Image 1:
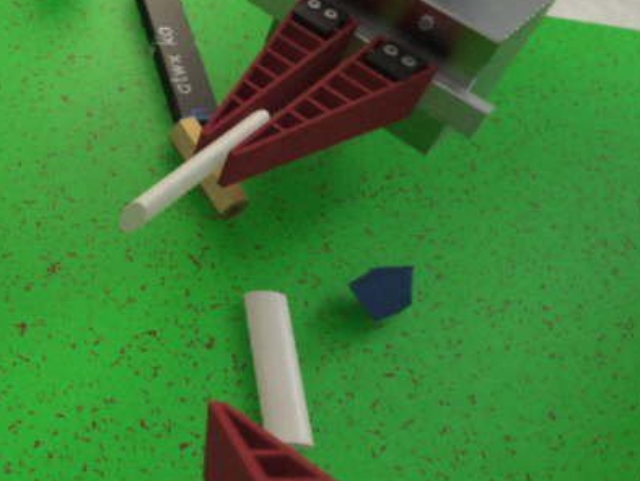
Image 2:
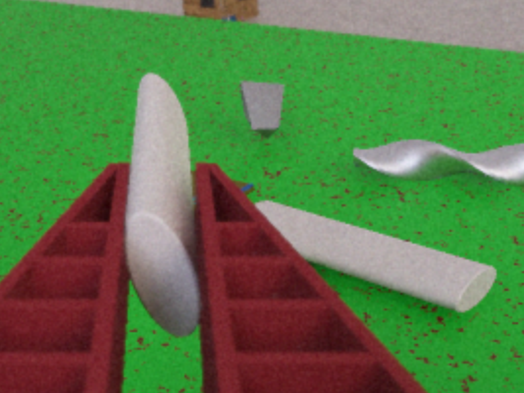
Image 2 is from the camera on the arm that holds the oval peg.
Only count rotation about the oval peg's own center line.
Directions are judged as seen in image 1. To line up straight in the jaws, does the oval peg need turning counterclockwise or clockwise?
counterclockwise
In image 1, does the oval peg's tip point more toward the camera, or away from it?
toward
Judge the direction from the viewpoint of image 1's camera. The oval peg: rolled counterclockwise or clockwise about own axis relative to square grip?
clockwise
